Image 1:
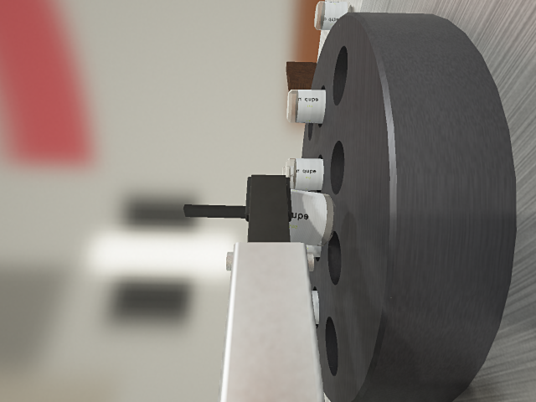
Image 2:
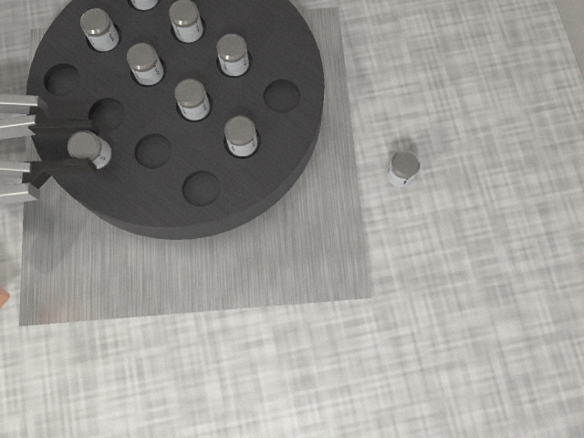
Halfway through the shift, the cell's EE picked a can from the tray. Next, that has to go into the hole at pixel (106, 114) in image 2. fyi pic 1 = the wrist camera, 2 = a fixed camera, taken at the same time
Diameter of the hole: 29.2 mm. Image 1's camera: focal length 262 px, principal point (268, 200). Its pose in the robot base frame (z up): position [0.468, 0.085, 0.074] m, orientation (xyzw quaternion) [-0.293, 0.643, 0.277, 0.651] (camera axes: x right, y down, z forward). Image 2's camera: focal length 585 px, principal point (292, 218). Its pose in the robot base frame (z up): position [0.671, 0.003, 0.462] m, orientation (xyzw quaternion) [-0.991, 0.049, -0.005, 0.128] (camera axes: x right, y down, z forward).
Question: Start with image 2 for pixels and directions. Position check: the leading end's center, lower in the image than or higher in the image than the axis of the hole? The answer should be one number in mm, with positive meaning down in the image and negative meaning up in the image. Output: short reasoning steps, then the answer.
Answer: Leading end at (97, 154), hole at (106, 114)
Gap along the axis ≈ 10.8 mm
Pushed straight in, it lands at (102, 159)
Its miss has a component of 45.1 px down in the image
Scale that way ≈ 1.2 px/mm
Offset = 45.1 / 1.2 = 37.6 mm
Final answer: 37.6
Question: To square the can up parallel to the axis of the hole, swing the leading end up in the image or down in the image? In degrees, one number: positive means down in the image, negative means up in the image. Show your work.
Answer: Leading end at (97, 154)
30 mm back along its center line: (83, 146)
If it were straight, that would be at (83, 139)
The difference has a component of 6.7 px down in the image
At about 1.33 px/mm, that's 6.7 / 1.33 = 5.0 mm
Its back end leans asin(5.0 / 30) = 10° that way, so its leading end points up in the image
Final answer: 10
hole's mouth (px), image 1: (333, 257)
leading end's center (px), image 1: (327, 220)
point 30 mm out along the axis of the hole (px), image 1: (279, 255)
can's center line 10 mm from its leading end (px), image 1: (305, 217)
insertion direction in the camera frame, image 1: [1.00, 0.02, 0.00]
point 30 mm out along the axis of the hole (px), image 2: (94, 97)
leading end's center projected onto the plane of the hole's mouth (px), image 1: (352, 221)
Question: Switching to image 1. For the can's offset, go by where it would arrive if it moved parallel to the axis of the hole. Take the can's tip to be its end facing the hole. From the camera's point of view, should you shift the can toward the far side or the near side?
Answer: The far side
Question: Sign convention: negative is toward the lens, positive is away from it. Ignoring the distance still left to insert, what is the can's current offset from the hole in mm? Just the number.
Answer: -33.2
